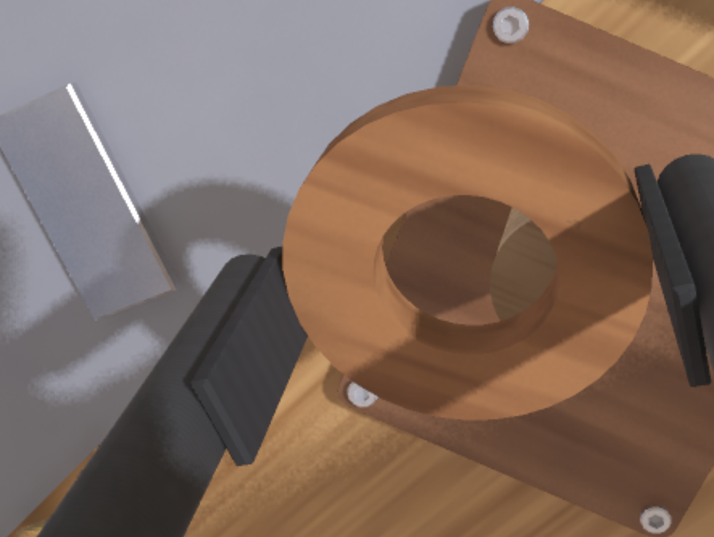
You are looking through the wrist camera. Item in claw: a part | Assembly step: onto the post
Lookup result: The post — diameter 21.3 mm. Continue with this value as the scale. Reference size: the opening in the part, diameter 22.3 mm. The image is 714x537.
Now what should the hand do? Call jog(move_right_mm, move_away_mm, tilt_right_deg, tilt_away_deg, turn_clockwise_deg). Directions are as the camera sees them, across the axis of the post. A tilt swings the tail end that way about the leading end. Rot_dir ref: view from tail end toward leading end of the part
jog(13.4, 4.8, -6, -11, 0)
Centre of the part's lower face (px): (469, 252)
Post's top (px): (566, 287)
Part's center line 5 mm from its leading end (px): (466, 273)
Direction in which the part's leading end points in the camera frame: [0.05, -0.46, 0.89]
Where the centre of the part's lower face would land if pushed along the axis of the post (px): (478, 233)
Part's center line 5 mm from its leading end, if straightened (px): (463, 265)
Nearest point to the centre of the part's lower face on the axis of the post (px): (564, 311)
